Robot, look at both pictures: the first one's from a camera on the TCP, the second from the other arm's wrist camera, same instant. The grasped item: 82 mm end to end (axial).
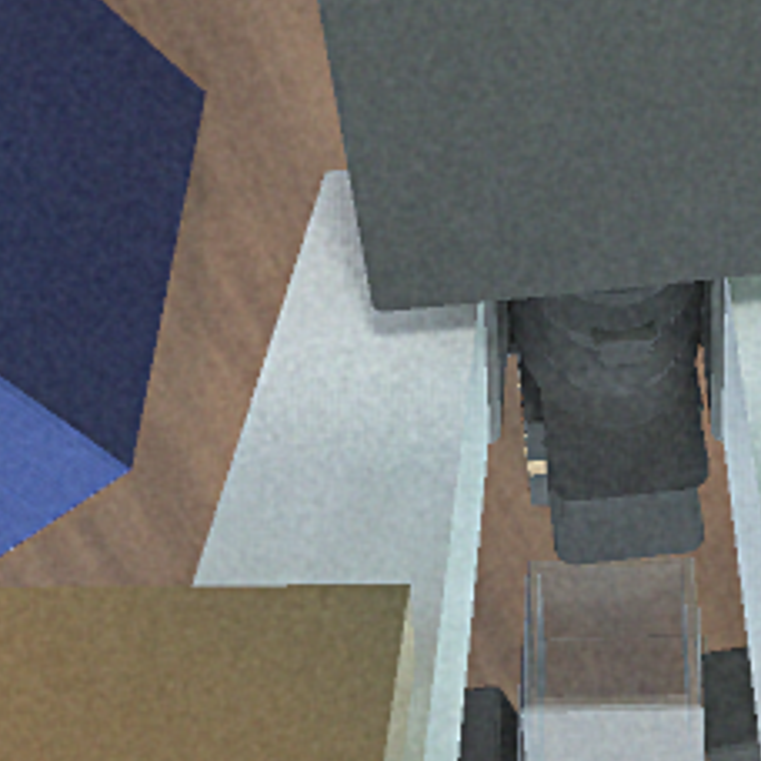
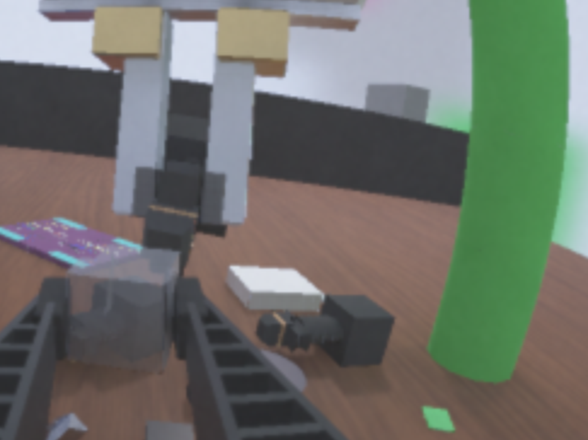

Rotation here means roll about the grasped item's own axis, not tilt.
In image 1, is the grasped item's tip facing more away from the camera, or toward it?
Away

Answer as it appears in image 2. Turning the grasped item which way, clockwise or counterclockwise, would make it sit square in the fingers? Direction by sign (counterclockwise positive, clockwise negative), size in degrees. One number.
6.3

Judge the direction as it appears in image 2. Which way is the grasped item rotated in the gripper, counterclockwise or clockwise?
Clockwise

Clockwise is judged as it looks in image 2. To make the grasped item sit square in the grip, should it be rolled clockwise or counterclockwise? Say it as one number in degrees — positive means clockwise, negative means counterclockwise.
-6.3

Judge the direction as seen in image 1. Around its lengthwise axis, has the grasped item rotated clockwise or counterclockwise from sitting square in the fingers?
Counterclockwise
